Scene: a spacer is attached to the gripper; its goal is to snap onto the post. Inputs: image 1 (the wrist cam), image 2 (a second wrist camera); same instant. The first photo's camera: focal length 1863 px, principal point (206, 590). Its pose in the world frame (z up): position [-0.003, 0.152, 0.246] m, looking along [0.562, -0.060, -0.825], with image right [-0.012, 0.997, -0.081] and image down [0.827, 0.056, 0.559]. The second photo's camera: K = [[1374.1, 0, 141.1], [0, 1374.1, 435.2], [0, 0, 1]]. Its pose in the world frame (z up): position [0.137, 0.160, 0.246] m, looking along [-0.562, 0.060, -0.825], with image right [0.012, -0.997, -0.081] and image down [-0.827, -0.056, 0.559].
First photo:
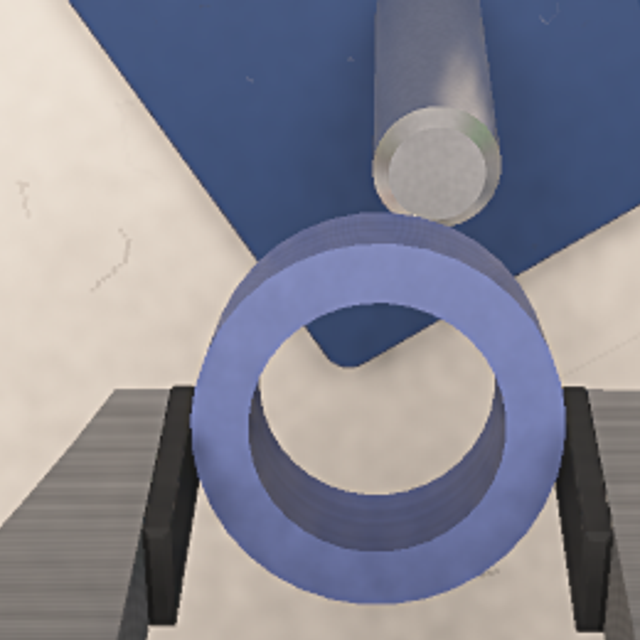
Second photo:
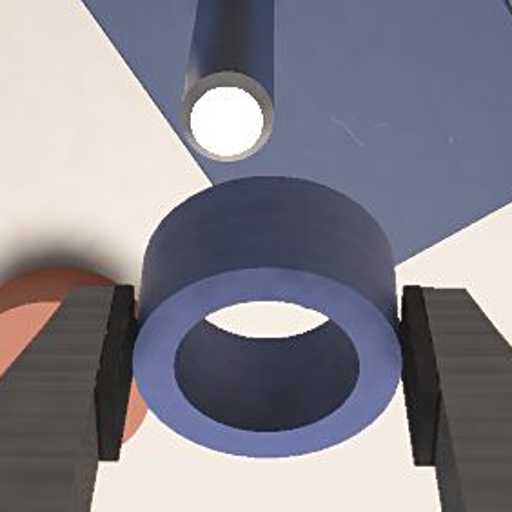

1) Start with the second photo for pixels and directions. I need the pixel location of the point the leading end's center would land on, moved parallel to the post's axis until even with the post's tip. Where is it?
(269, 122)
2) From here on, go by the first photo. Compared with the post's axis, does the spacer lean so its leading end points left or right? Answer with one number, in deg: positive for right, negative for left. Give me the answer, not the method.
-1
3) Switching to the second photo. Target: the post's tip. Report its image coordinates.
(226, 121)
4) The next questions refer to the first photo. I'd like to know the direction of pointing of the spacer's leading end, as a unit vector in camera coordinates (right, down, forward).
[0.09, -0.35, 0.93]
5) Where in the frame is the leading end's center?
(376, 382)
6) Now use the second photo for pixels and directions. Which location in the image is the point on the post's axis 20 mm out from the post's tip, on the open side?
(221, 181)
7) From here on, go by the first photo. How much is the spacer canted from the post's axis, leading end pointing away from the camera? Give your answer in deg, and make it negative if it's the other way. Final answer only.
+14
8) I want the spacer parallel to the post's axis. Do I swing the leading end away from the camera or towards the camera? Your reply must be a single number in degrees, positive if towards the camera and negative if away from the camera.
+14
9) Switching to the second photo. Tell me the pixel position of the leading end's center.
(267, 275)
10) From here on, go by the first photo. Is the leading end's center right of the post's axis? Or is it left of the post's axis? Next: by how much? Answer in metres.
left, 0.0057 m
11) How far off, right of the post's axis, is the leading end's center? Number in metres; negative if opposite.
-0.0057
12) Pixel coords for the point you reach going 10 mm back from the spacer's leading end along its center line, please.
(376, 414)
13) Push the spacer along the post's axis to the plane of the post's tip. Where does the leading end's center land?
(379, 173)
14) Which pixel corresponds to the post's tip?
(437, 174)
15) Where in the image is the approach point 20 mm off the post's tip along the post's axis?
(441, 256)
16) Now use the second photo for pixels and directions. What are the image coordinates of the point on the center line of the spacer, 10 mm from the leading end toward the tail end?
(266, 339)
